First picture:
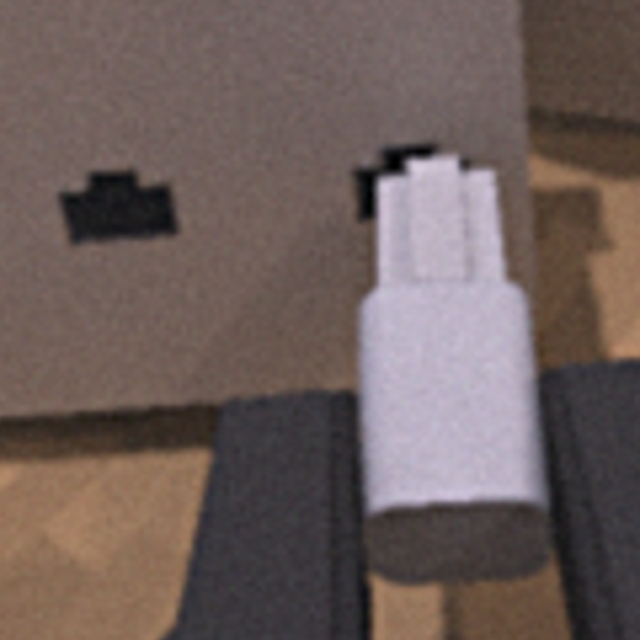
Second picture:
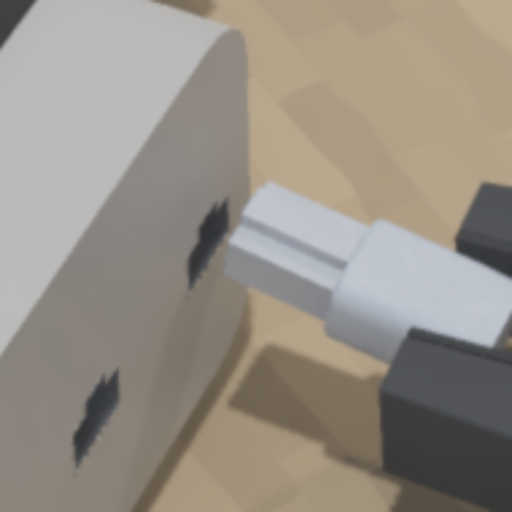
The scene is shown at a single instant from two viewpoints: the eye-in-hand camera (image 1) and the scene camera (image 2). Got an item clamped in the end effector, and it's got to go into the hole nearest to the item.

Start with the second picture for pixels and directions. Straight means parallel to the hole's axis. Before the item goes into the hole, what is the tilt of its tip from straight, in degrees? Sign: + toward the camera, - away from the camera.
+7°

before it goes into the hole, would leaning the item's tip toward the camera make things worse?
yes

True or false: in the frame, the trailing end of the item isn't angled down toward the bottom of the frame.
False

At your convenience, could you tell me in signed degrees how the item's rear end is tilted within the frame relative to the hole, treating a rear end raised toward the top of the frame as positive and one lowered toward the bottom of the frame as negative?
-6°
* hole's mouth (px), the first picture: [411, 192]
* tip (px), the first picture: [437, 195]
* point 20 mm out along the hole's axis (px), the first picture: [417, 333]
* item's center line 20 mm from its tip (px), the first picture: [447, 367]
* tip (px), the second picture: [244, 226]
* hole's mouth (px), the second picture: [208, 244]
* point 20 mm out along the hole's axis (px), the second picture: [351, 293]
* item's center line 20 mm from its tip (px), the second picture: [385, 292]
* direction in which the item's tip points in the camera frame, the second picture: [-0.90, -0.41, 0.18]
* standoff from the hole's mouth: 4 mm
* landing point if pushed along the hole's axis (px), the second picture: [216, 217]
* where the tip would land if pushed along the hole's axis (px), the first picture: [435, 171]

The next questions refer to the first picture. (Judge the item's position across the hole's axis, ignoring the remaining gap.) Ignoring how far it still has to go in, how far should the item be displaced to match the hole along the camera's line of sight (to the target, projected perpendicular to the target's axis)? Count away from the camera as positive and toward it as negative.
+2 mm

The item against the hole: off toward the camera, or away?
toward the camera

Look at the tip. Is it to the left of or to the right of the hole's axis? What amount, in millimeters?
3 mm right

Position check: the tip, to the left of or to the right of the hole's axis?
right
